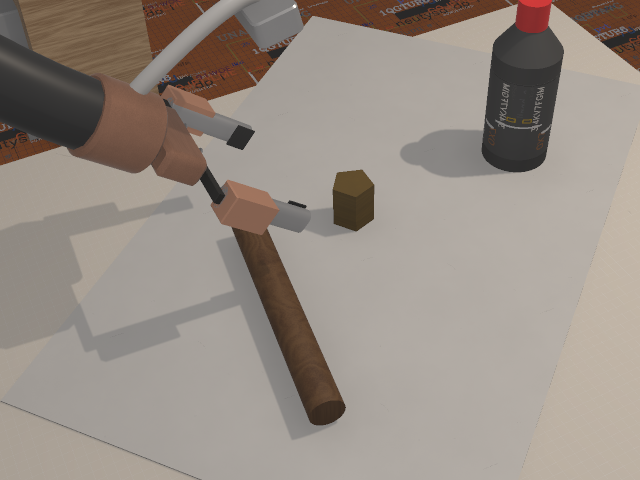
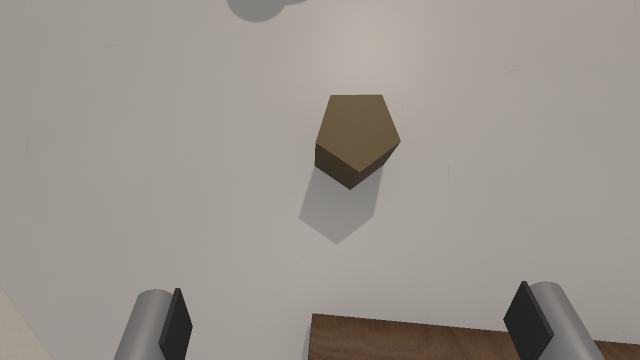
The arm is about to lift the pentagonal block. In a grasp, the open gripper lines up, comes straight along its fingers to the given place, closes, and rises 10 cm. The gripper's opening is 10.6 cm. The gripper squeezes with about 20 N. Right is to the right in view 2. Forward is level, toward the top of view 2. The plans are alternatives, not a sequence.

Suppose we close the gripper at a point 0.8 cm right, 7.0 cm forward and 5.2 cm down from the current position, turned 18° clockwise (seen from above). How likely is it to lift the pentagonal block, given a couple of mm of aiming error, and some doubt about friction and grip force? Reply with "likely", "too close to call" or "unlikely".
likely

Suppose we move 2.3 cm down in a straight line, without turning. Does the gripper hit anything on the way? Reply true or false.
false

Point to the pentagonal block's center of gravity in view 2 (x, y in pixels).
(352, 142)

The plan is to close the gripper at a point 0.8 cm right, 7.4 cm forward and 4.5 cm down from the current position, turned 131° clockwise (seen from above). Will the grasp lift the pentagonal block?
Yes

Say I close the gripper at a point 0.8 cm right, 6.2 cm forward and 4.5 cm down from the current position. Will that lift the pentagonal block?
Yes

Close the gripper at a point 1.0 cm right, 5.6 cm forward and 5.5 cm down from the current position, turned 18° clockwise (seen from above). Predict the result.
It's held firmly, and lifts cleanly.

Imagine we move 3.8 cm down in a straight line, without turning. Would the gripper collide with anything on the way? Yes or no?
No

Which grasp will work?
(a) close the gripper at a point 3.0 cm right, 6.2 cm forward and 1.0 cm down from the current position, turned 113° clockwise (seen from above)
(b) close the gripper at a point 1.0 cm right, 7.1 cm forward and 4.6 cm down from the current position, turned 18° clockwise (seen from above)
(b)

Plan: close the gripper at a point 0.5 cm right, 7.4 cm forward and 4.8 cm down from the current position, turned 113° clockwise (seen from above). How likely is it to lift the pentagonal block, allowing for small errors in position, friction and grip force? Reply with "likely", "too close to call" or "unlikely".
likely
